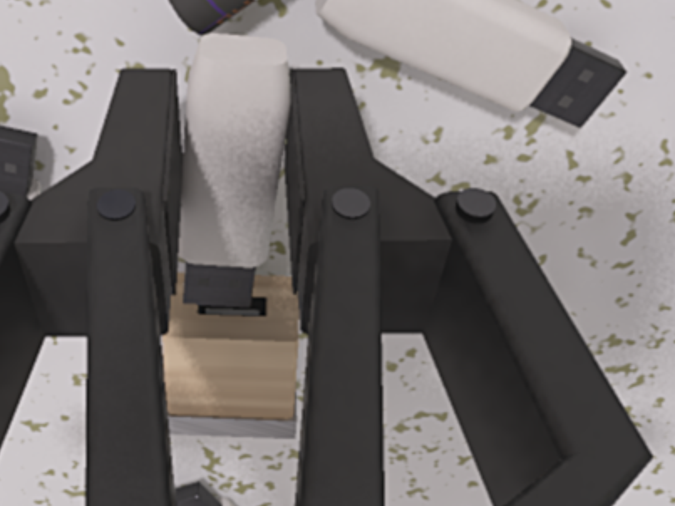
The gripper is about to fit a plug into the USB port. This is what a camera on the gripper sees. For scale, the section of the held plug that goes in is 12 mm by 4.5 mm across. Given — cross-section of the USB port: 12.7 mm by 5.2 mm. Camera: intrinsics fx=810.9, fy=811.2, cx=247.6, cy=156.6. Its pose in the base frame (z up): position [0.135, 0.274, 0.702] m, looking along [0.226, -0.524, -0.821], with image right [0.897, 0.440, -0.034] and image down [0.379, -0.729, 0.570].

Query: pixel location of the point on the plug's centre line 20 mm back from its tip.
x=226, y=209
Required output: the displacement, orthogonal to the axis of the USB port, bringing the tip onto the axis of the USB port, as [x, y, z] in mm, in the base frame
[2.5, 1.2, -2.0]
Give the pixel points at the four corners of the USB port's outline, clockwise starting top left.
x=199, y=294, x=267, y=296, x=267, y=317, x=196, y=314
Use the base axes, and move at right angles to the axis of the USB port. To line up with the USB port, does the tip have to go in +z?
No
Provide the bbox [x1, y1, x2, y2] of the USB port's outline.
[196, 294, 267, 317]
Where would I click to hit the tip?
x=216, y=297
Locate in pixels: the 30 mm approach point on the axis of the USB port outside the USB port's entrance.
x=233, y=171
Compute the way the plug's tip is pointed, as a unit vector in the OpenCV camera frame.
[-0.10, 0.82, 0.57]
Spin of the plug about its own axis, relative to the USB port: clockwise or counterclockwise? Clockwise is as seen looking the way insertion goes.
Counterclockwise
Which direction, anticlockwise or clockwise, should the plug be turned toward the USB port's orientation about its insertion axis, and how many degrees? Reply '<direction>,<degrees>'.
clockwise,3
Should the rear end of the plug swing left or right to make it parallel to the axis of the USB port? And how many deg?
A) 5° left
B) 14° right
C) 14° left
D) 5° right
A
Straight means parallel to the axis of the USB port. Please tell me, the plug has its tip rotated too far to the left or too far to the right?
Too far to the left.
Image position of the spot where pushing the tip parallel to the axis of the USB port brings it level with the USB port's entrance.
x=216, y=312
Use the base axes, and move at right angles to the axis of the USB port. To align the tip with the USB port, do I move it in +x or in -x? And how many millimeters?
2.5 mm +x
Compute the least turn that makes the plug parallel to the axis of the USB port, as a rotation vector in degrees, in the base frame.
[0, 0, 5]
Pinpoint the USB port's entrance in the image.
x=232, y=305
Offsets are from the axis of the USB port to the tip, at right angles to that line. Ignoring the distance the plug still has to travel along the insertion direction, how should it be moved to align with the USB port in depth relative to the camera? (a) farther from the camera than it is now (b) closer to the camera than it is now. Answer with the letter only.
a
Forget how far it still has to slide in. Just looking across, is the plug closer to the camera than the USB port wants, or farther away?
closer
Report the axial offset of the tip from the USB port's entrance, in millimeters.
3.8
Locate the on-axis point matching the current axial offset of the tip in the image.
x=232, y=290
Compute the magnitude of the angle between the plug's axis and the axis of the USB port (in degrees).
5
